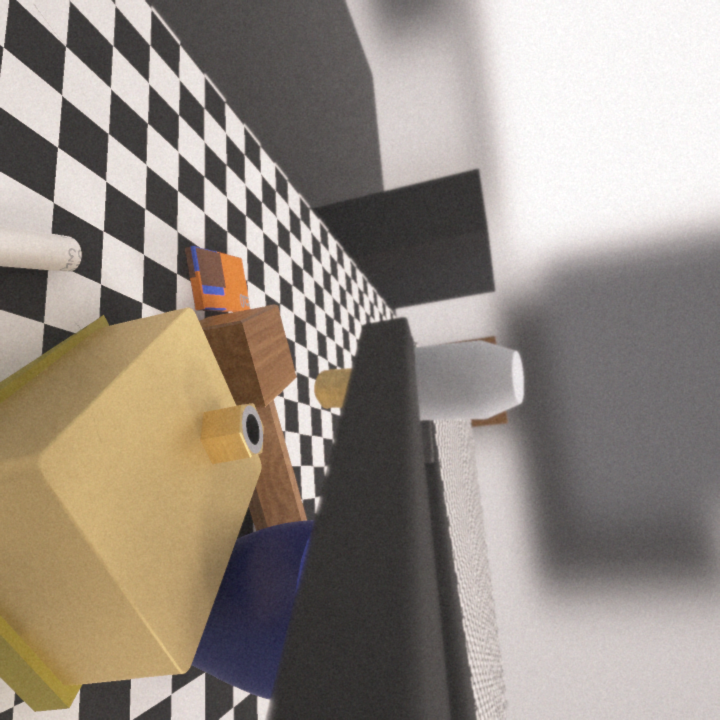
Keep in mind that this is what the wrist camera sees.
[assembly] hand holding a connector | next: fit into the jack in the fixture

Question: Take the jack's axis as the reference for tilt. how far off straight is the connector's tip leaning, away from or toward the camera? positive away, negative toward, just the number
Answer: +18.7°

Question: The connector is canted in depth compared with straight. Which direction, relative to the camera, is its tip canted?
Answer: Away from the camera

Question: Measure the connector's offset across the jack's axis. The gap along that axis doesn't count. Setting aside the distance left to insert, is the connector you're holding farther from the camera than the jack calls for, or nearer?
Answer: Nearer

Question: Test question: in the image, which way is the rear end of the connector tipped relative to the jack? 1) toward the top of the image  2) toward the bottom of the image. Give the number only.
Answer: 2

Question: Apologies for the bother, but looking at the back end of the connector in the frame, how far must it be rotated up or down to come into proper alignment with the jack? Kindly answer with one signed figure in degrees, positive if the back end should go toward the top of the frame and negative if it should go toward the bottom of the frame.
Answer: +7.0°

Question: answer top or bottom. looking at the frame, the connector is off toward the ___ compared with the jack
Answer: top

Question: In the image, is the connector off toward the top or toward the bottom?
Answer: Top

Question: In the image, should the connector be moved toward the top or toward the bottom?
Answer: Bottom
